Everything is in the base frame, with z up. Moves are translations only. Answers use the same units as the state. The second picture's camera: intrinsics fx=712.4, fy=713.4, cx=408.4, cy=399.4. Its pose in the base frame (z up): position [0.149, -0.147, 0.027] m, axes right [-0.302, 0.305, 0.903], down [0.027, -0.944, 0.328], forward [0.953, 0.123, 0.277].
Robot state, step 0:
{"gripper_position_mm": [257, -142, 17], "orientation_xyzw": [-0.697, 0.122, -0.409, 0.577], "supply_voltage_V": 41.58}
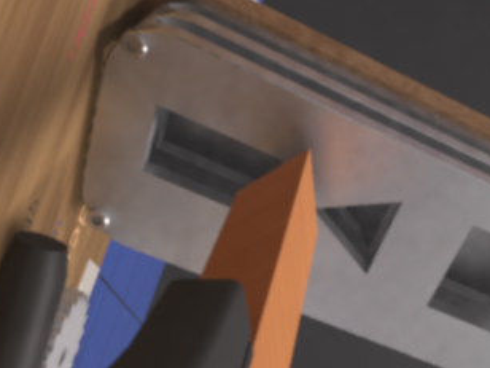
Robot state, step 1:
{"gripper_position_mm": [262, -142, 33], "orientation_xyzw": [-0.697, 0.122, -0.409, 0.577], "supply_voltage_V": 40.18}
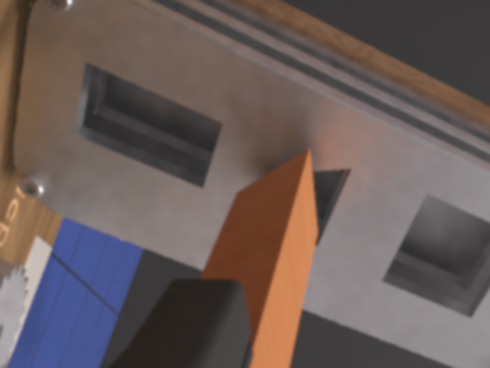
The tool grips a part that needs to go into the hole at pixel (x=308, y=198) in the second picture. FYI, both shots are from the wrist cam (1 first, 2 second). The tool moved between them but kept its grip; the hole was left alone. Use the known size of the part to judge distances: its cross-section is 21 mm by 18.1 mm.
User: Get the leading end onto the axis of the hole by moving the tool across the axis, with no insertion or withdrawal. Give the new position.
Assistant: [263, -143, 38]
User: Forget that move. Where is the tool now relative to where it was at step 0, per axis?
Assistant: [5, 0, 16]
